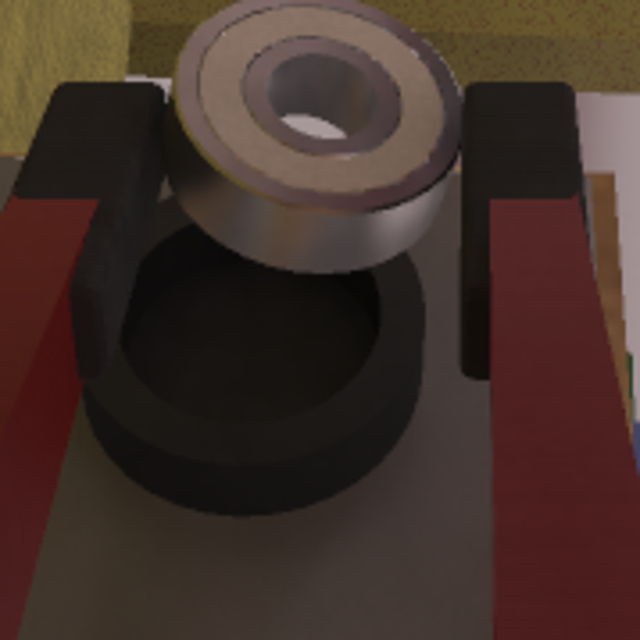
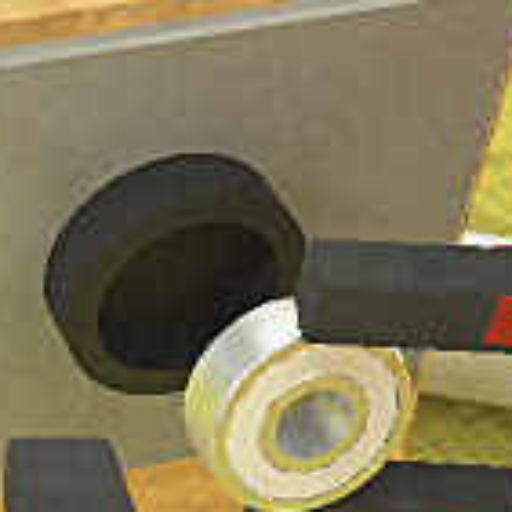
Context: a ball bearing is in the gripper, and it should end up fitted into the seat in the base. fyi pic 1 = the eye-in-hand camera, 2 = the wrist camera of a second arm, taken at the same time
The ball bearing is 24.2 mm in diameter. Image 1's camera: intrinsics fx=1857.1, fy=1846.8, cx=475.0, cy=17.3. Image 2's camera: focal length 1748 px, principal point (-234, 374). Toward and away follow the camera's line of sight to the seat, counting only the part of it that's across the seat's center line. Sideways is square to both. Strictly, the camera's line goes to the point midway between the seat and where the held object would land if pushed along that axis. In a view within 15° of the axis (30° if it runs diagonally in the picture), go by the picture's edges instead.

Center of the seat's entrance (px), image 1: (250, 311)
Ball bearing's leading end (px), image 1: (304, 156)
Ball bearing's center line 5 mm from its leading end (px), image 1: (316, 118)
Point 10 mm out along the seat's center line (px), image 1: (246, 245)
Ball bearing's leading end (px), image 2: (282, 389)
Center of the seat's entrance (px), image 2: (188, 299)
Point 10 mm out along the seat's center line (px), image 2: (220, 349)
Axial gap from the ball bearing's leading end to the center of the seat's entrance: 23.7 mm
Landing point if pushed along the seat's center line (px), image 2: (201, 264)
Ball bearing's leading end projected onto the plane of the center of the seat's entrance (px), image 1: (308, 322)
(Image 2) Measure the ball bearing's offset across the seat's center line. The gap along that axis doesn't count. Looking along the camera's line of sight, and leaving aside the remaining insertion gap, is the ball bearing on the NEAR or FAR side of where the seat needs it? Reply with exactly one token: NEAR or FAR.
NEAR
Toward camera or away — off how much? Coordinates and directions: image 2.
4.2 mm toward the camera.
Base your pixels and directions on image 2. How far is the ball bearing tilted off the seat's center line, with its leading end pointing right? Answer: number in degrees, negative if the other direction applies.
-5
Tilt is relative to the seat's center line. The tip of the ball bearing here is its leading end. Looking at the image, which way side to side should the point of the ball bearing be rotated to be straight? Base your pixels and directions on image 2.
Right
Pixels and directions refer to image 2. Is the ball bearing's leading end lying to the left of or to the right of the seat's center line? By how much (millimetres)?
Right, 3.6 mm
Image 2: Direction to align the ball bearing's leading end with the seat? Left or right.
Left
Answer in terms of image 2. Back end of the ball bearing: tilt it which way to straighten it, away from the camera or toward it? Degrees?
Away from the camera, 10°
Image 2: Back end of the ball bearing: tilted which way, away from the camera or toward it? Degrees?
Toward the camera, 10°
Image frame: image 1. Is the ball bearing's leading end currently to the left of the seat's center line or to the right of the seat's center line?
Right
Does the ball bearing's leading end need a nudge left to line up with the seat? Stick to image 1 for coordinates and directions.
Yes
